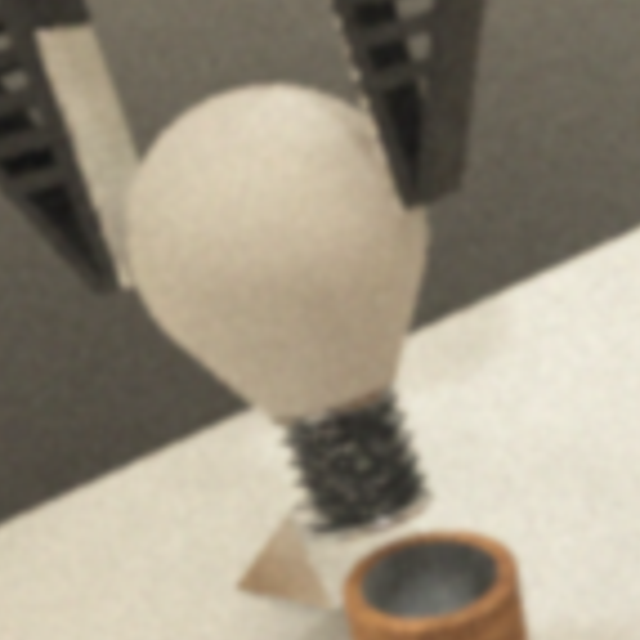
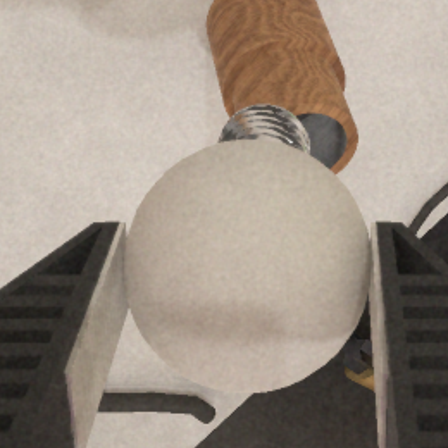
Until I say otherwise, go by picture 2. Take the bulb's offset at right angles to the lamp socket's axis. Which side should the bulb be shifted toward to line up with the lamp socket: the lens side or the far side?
the far side
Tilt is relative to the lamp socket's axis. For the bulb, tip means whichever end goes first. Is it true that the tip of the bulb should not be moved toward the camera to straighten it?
No
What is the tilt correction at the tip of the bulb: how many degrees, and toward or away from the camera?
18° toward the camera
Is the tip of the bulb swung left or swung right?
It's swung right.
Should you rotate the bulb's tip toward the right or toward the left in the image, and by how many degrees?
Toward the left, 10°
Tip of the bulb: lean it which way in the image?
Left
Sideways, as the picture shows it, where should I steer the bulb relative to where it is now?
Further right
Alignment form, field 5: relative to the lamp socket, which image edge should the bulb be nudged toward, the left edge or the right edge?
Right edge
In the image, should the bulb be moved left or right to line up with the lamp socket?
Right
